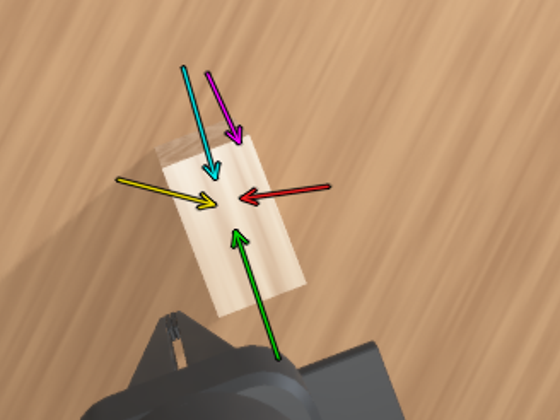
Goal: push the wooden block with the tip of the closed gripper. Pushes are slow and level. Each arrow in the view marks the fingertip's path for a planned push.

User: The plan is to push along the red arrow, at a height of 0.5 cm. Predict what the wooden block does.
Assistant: It slides along with almost no turn.

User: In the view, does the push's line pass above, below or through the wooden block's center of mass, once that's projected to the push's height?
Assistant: Through it

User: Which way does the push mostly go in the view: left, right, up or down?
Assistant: left

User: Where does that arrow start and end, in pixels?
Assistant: From (328, 186) to (242, 198)
